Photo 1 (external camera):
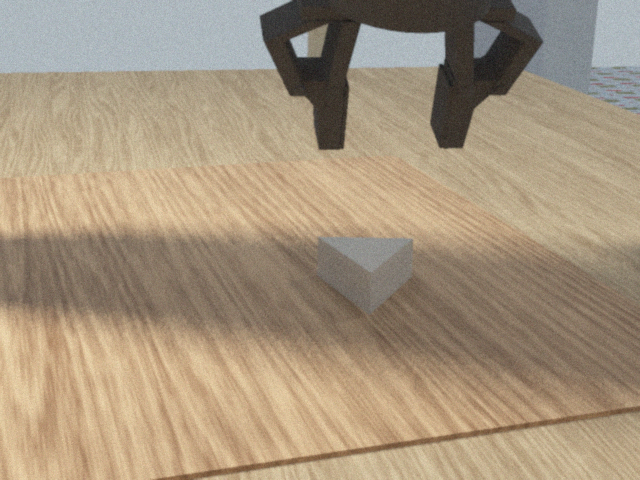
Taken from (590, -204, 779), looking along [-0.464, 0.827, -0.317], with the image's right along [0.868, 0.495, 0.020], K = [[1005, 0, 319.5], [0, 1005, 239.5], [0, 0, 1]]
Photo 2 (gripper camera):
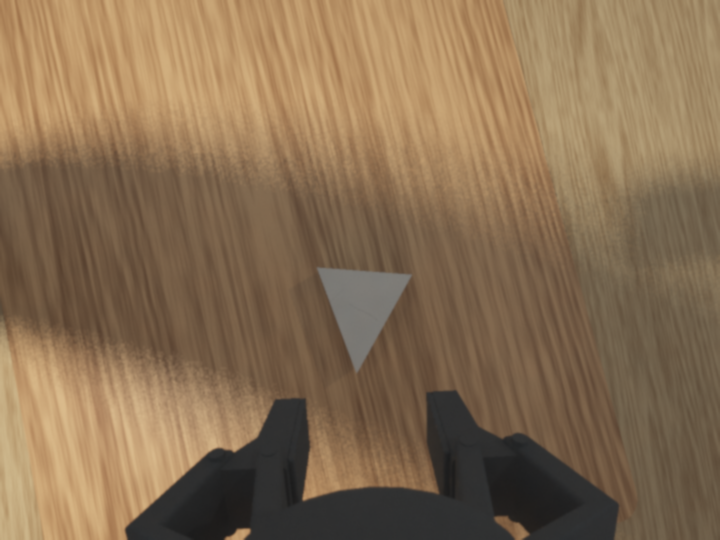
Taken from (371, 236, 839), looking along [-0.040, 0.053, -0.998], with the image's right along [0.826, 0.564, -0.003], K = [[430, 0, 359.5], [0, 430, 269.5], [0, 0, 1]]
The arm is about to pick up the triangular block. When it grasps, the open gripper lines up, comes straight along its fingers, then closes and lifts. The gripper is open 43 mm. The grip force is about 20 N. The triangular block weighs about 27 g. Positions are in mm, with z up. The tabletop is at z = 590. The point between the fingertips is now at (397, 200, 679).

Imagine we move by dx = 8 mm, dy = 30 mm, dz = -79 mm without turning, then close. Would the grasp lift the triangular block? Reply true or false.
false
